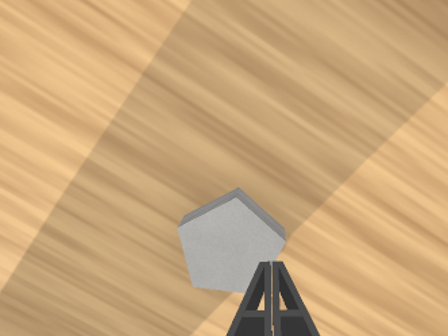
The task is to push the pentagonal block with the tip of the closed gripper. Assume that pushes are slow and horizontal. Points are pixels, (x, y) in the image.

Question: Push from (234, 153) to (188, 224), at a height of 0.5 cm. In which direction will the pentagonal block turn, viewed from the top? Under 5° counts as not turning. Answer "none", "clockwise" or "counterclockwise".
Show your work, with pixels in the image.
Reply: In the image, it goes mostly down.
The center of mass is at (231, 243).
The push's line passes left of the center of mass.
Pushing down, left of the center of mass, turns it counterclockwise.
Answer: counterclockwise
